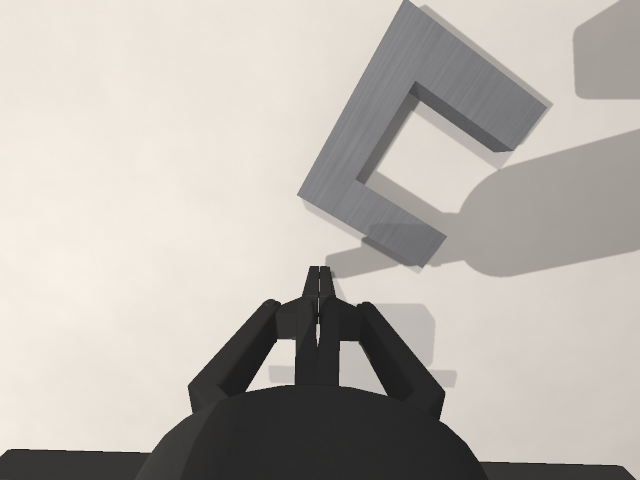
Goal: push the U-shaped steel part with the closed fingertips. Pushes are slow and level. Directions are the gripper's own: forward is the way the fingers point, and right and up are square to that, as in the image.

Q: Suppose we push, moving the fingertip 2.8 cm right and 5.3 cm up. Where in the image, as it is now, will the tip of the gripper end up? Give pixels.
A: [371, 192]

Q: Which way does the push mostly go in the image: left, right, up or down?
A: up

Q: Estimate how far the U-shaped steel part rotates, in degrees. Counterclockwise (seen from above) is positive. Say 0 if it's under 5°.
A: 0
